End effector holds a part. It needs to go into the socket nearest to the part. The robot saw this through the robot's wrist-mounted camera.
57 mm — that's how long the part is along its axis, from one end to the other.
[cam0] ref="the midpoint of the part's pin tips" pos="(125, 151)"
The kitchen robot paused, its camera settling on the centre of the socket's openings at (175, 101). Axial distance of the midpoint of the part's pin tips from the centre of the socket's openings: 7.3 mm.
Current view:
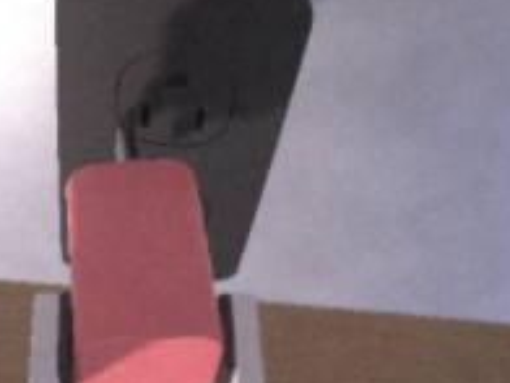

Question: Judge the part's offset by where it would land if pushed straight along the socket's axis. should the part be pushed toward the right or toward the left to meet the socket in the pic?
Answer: toward the right
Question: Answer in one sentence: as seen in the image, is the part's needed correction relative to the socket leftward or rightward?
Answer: Its needed correction is rightward.
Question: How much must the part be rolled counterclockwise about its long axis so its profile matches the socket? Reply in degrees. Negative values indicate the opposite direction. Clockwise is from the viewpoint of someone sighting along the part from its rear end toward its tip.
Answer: -3
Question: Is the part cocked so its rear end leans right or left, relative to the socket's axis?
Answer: Right
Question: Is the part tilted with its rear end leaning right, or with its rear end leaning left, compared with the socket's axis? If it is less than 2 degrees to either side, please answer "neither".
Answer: Right
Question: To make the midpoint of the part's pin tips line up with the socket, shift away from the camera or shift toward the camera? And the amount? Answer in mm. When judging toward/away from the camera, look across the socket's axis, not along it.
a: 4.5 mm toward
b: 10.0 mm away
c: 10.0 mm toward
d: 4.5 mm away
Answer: c
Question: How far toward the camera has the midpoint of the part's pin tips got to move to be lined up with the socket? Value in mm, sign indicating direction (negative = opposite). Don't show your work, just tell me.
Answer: 10.0
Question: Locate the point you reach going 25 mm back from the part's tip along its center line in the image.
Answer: (134, 237)
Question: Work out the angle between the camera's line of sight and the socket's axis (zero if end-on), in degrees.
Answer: 42
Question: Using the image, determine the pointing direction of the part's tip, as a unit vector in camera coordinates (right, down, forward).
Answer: [-0.08, -0.86, 0.50]
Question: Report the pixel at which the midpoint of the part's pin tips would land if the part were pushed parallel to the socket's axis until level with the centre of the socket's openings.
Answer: (126, 130)
